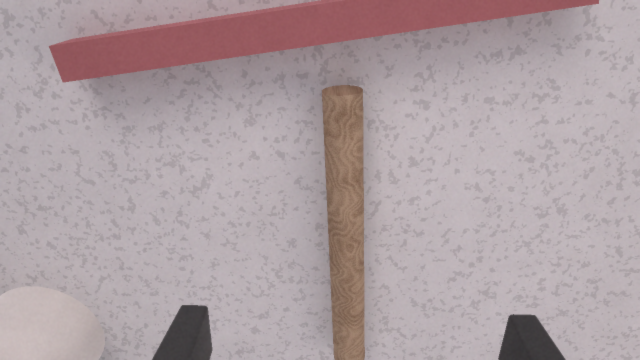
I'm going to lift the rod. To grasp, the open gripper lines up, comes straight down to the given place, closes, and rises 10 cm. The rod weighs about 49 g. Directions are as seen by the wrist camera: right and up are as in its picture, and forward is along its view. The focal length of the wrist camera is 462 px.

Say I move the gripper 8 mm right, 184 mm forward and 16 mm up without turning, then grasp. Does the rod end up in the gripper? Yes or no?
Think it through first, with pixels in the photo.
Open fingertips: (290, 211) and (400, 214)
Their height above the table: 6 mm
Way in: clear.
The fingers overlap it by 17 mm from their tips.
Width at the pads: 23 mm
Once gripped, the pads press on it head-on.
Weight: about 49 g
Center of mass: (346, 242), 19 mm horizontally from the middle of where it's gripped
The pads can hold that.
Answer: Yes
